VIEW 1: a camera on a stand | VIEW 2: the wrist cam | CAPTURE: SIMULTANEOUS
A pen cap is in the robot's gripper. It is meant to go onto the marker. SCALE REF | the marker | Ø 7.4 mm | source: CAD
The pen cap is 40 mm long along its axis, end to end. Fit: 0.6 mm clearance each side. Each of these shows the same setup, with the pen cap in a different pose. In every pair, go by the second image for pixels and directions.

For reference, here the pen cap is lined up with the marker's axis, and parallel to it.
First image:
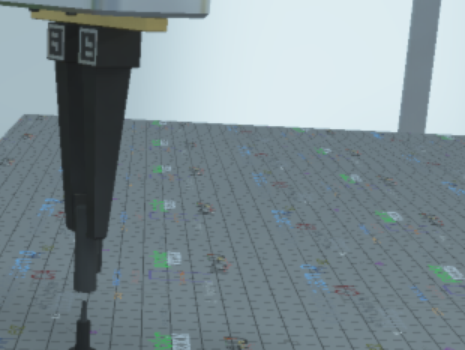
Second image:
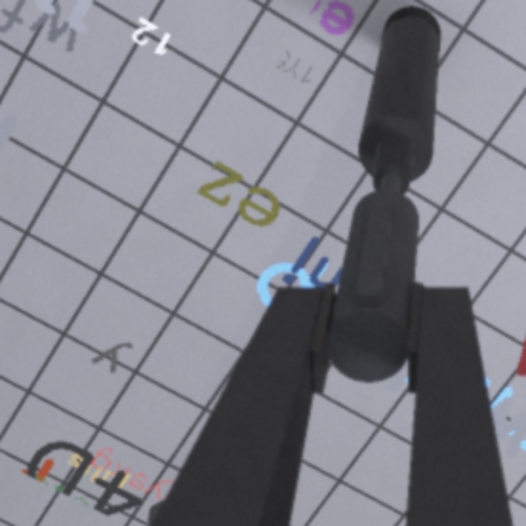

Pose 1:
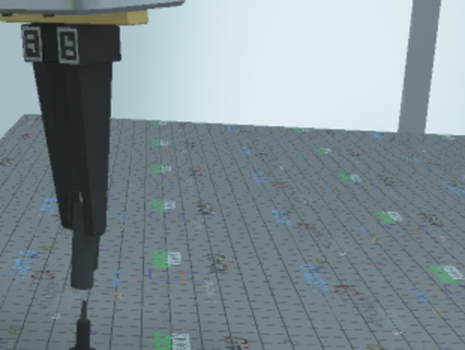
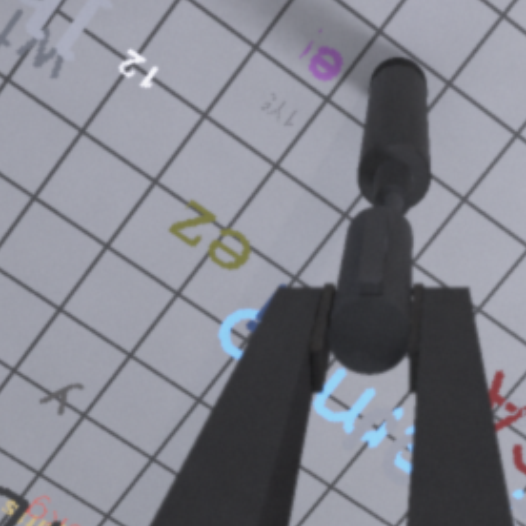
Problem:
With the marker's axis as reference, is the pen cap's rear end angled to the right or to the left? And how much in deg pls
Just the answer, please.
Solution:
left, 1°
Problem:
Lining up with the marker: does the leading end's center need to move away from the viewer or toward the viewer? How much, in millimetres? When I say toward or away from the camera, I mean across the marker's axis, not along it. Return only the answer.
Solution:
toward, 0.7 mm
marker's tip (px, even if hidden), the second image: [391, 220]
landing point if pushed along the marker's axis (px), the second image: [380, 223]
